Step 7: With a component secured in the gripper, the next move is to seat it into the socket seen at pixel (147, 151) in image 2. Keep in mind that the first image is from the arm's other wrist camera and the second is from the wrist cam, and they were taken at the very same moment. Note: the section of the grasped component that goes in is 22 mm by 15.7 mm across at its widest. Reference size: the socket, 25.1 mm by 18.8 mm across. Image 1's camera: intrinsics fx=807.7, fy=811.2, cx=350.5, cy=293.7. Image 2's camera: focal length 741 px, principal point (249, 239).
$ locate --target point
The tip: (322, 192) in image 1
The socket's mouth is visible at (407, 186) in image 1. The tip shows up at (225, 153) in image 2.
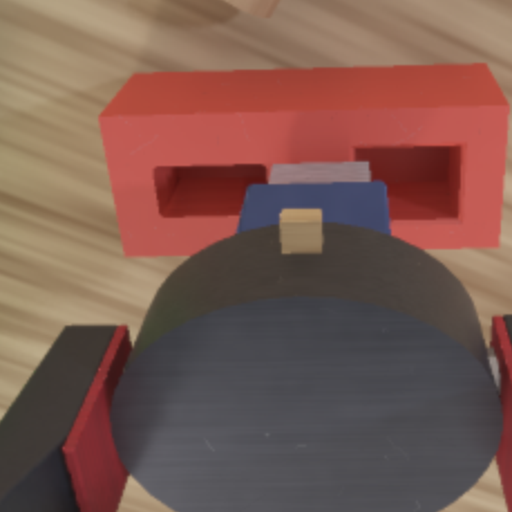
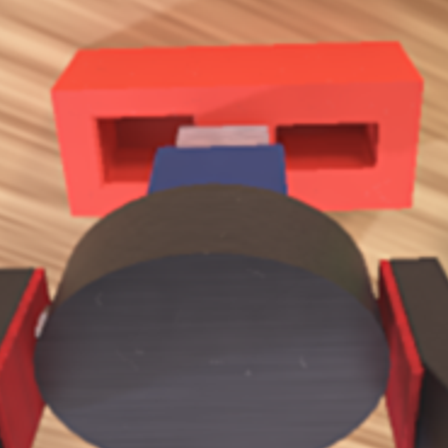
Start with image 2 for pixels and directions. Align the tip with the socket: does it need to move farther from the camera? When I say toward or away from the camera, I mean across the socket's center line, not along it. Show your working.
Image 2: tip at (225, 153), socket at (147, 151)
Image 1: tip at (322, 192), socket at (407, 186)
Let g be the gap along the axis, d the offset away from image 2's camera, and s the offset to the right in image 2
s ≈ 19.7 mm
In image 2 it looks -5.1 mm out along the axis: 0.42 g + 0.9 d - 0.11 s = -5.1
In image 1 it looks -1.9 mm out along the axis: 0.4 g - 0.85 d - 0.34 s = -1.9
Solving: g = 2.5 mm, d = -4.4 mm
Final answer: Yes
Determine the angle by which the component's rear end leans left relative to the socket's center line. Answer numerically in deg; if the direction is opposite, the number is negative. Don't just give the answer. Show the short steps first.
Tip at (225, 153)
50 mm back along its center line: (219, 256)
If it were straight, that would be at (219, 256)
The difference has a component of 0.0 px right
At about 5.02 px/mm, that's 0.0 / 5.02 = 0.0 mm
Its rear end leans asin(0.0 / 50) = 0° that way
Final answer: 0
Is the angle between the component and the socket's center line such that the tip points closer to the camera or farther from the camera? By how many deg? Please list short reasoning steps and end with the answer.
Tip at (225, 153)
50 mm back along its center line: (219, 256)
If it were straight, that would be at (219, 256)
The difference has a component of 0.0 px closer to the camera
At about 4.28 px/mm, that's 0.0 / 4.28 = 0.0 mm
Its rear end leans asin(0.0 / 50) = 0° that way
Final answer: 0°
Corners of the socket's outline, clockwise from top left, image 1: (354, 149), (462, 146), (459, 220), (355, 223)
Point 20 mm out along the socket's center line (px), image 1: (413, 222)
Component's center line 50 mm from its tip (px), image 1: (315, 303)
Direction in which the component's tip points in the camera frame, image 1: [0.00, -0.51, 0.86]
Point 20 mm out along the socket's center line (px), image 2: (138, 185)
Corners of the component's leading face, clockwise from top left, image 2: (182, 127), (265, 125), (266, 178), (186, 180)
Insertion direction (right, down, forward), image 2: [0.00, -0.51, 0.86]
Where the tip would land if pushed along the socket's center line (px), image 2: (225, 149)
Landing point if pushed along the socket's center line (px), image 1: (322, 188)
